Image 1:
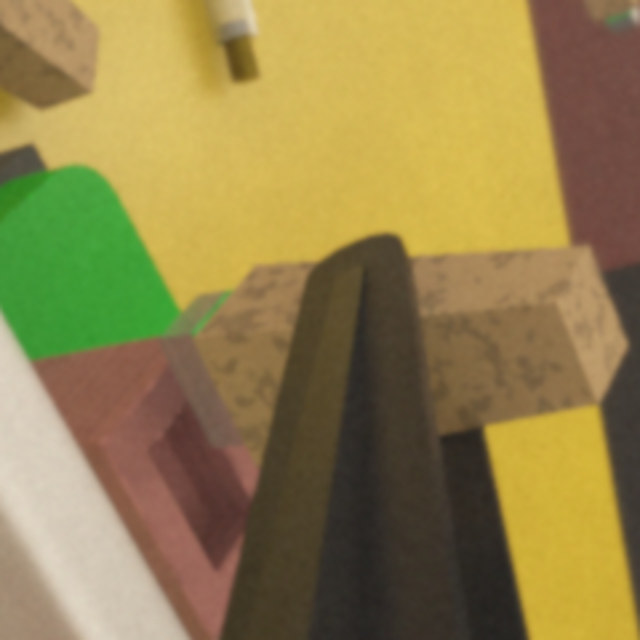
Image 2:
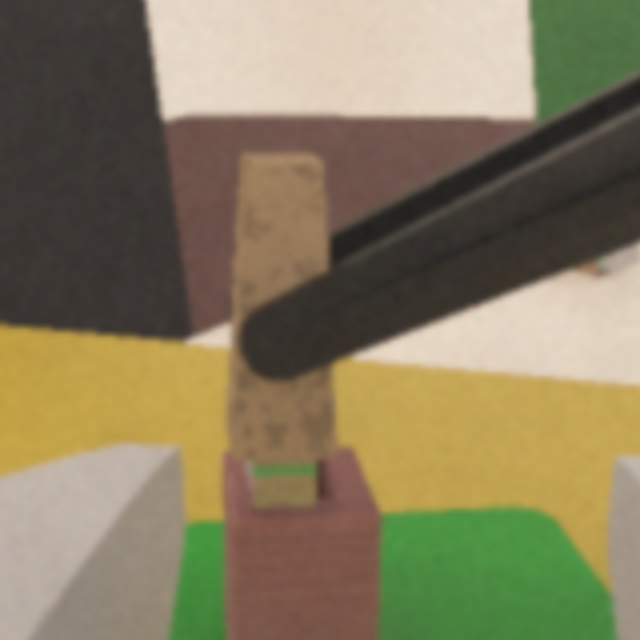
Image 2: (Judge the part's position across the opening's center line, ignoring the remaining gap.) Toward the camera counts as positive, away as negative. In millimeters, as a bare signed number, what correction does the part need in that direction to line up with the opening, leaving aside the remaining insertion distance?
-12.1
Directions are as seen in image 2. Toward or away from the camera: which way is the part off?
Toward the camera
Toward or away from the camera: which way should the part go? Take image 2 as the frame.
Away from the camera
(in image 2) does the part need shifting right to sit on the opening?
yes
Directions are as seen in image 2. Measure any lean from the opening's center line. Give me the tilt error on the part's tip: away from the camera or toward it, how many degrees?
Toward the camera, 3°
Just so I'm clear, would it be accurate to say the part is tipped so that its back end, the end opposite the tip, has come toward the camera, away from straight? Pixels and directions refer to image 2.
No
